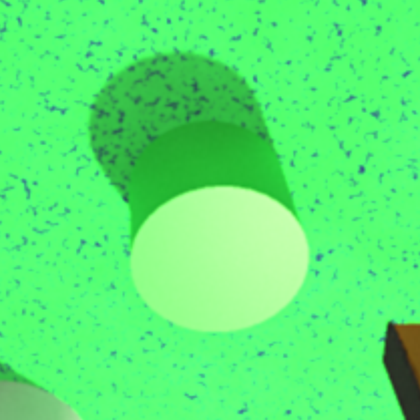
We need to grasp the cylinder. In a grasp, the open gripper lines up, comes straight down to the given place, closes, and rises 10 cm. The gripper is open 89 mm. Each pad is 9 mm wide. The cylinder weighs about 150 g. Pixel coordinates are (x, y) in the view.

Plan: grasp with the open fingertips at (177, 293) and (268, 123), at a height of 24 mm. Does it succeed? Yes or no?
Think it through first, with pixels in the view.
Way in: clear.
The fingers overlap it by 22 mm from their tips.
Width at the pads: 67 mm
Once gripped, the pads press on it head-on.
Weight: about 150 g
Center of mass: (212, 223), 1 mm horizontally from the middle of where it's gripped
The pads can hold that.
Answer: Yes
